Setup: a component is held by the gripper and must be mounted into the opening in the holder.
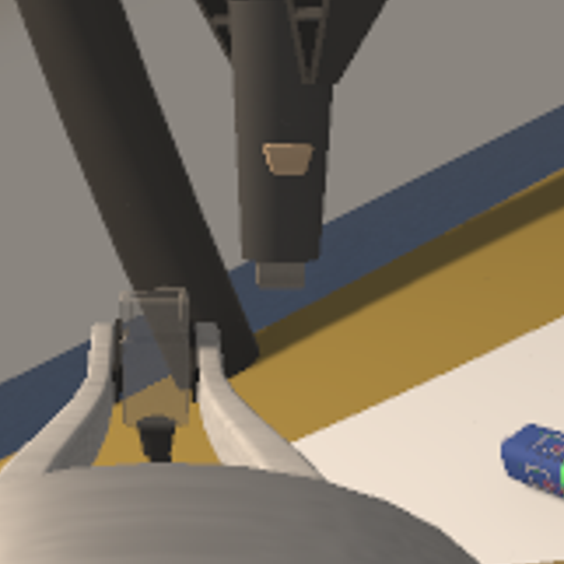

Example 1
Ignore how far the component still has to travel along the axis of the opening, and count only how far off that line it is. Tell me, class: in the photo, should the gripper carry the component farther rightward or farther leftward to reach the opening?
It should carry it farther leftward.
